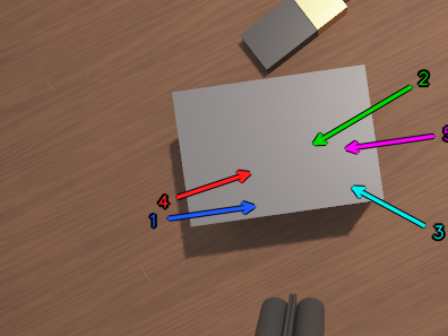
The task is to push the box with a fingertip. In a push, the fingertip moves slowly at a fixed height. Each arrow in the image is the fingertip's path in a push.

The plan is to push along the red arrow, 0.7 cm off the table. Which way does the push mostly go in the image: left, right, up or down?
right

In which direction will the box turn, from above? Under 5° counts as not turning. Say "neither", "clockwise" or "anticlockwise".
neither
